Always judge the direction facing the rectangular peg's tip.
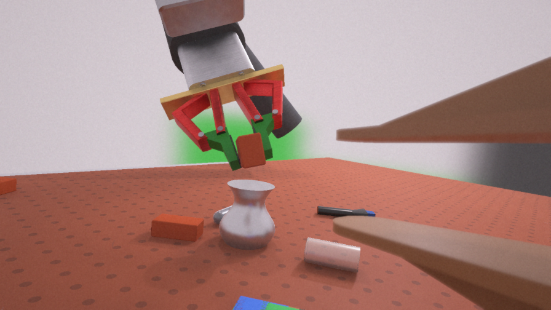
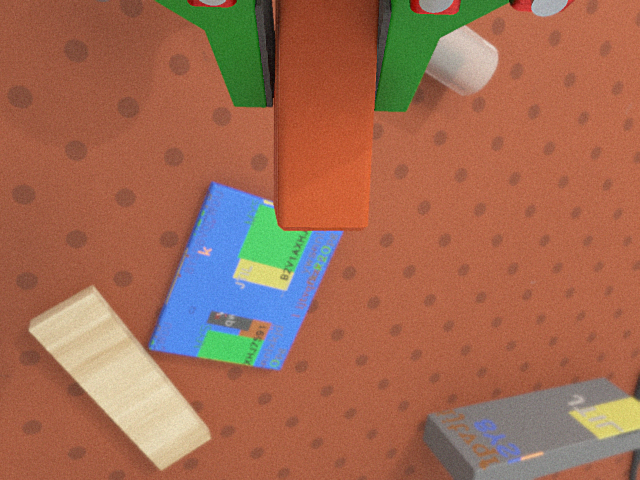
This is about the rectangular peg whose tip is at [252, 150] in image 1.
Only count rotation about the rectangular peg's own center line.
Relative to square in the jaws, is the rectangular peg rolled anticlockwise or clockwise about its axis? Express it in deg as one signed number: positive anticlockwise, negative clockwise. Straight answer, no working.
-7
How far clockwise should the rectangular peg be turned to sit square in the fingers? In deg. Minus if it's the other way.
-7
